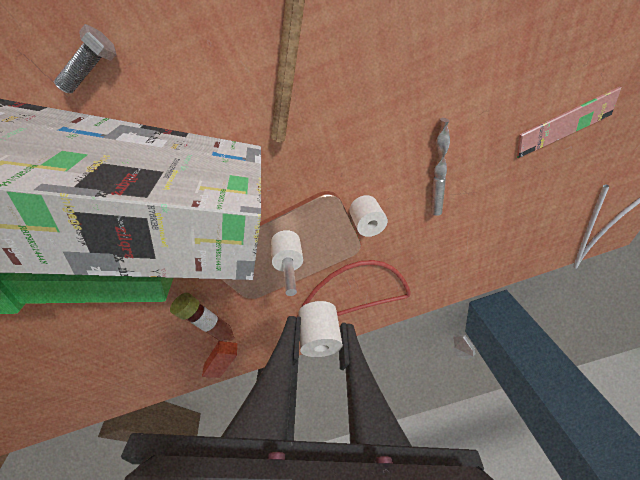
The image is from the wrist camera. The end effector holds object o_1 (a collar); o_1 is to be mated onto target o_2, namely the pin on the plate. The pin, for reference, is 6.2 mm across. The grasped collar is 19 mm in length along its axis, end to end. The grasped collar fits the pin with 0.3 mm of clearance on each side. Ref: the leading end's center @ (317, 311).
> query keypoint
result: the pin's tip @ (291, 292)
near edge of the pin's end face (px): (290, 289)
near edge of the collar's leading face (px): (316, 301)
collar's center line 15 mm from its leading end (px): (320, 339)
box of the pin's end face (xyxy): [285, 289, 296, 295]
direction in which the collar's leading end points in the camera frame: [-0.11, -0.69, 0.71]
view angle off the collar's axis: 60.1°
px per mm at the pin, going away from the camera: 1.1
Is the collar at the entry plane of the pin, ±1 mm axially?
no
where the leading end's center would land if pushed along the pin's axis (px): (312, 288)
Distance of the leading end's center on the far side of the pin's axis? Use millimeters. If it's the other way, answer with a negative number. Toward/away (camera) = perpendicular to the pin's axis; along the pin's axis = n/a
0
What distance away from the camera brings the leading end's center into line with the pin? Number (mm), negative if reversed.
0
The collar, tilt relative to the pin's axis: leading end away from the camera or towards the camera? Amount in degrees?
towards, 2.6°
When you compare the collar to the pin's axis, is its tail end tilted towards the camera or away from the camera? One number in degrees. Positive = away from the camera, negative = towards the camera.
2.6
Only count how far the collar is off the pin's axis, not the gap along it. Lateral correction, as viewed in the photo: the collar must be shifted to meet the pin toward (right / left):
Left
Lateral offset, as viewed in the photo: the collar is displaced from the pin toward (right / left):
Right
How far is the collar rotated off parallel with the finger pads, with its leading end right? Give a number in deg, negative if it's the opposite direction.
-6.6
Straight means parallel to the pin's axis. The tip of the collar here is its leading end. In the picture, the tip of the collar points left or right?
right
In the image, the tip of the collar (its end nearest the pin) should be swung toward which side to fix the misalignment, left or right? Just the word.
left
